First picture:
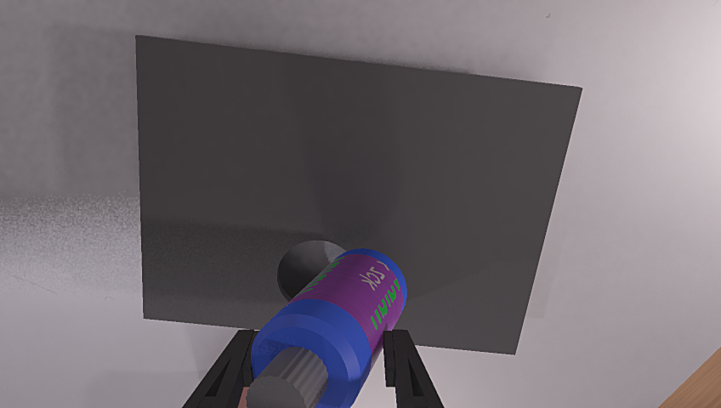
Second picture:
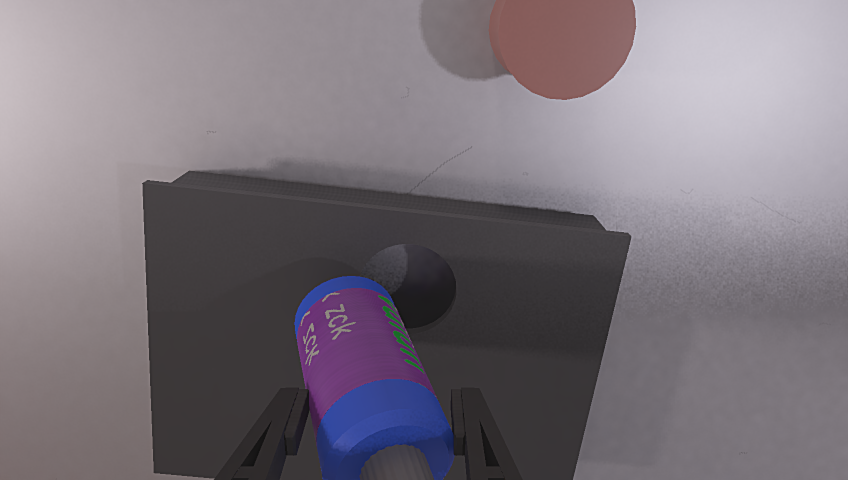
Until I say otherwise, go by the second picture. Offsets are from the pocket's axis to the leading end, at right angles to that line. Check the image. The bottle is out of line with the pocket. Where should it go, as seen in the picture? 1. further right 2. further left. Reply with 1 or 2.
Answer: 1

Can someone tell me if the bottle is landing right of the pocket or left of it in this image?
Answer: It's landing left of it.

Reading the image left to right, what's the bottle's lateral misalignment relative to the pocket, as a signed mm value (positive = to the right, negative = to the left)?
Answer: -15.1 mm

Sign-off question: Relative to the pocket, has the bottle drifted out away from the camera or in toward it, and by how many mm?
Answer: Out away from the camera, 5.1 mm

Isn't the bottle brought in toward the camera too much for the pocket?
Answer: No

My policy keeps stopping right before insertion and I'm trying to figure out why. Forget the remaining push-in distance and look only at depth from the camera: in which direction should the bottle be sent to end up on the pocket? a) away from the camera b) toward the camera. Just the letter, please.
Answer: b

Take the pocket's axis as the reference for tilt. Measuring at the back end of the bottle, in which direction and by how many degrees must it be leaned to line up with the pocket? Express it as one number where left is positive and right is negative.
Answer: +17°

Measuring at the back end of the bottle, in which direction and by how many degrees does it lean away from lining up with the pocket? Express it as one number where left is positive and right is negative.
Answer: -17°

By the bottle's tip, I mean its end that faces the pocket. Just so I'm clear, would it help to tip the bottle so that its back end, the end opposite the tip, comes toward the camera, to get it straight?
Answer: Yes

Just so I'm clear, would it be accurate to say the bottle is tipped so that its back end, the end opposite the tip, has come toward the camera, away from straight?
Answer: No

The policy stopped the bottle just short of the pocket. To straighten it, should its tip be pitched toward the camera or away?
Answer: Its tip should be pitched away from the camera.
